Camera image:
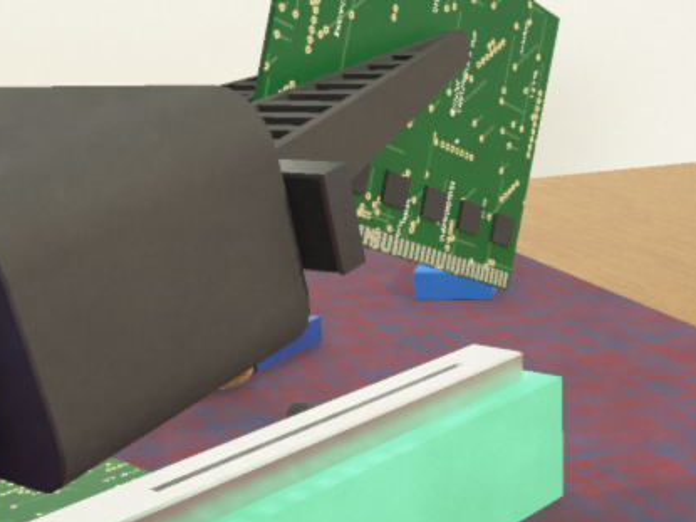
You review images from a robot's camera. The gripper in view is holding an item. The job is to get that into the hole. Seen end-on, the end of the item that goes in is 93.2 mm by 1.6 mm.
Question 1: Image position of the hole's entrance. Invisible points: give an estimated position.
(327, 418)
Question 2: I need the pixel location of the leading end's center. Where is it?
(388, 254)
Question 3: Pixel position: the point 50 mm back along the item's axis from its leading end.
(432, 24)
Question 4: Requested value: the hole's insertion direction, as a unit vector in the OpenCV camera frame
[0.05, 0.95, 0.30]
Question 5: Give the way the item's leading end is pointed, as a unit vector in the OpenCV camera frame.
[-0.19, 0.98, 0.02]
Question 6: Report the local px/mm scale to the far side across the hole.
1.5
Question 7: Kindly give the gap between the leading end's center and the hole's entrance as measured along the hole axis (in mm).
30.5 mm
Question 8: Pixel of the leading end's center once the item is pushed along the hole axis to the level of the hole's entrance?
(395, 389)
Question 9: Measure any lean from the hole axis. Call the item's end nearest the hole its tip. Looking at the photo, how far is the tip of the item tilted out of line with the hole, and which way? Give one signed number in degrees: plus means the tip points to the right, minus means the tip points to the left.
-14°
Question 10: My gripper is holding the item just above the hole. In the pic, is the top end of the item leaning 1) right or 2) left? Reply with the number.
1
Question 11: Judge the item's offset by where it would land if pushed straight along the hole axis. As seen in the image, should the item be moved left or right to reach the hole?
Left
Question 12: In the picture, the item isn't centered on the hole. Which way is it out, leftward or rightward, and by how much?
Rightward, 15.1 mm
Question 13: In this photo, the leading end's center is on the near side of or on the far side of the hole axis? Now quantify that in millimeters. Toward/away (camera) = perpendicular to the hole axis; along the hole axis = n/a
far side, 17.6 mm
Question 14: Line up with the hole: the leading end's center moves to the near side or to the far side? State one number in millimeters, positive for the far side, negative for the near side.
-17.6
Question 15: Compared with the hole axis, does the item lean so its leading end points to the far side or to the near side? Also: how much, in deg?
near side, 16 degrees
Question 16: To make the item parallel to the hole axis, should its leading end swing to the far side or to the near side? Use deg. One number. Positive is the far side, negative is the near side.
16
